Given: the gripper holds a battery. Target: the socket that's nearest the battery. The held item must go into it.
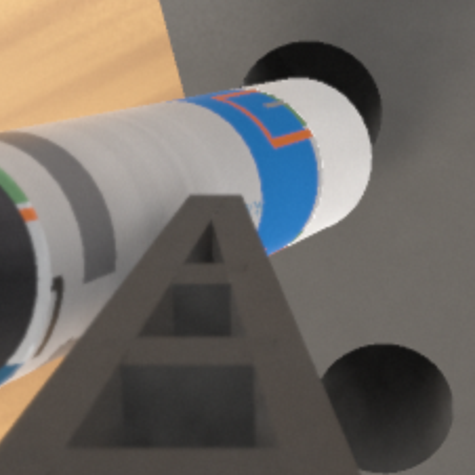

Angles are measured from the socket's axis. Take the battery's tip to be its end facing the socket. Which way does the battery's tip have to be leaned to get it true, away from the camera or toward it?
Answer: Toward

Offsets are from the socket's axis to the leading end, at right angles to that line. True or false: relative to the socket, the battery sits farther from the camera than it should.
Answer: True

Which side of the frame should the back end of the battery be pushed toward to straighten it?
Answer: Right

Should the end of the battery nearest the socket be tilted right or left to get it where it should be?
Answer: left
